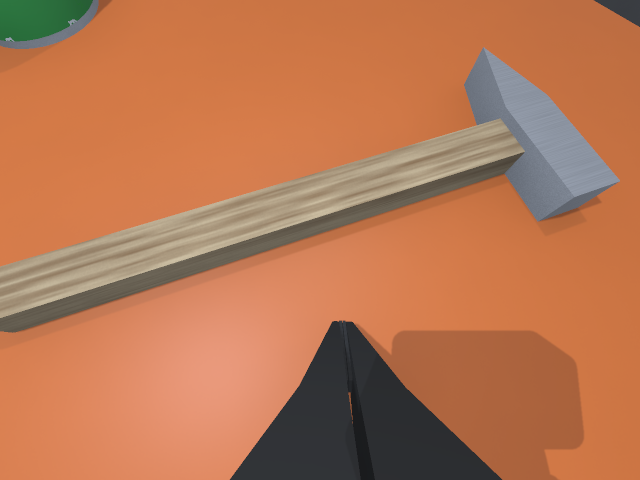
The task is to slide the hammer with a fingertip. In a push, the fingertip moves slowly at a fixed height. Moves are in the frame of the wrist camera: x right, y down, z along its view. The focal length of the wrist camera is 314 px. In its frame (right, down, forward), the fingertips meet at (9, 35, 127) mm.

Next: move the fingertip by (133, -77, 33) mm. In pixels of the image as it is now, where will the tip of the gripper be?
(597, 157)

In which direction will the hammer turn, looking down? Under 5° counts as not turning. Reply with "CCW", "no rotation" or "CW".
CCW

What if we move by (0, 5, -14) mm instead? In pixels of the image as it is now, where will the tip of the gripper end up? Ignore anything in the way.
(344, 350)
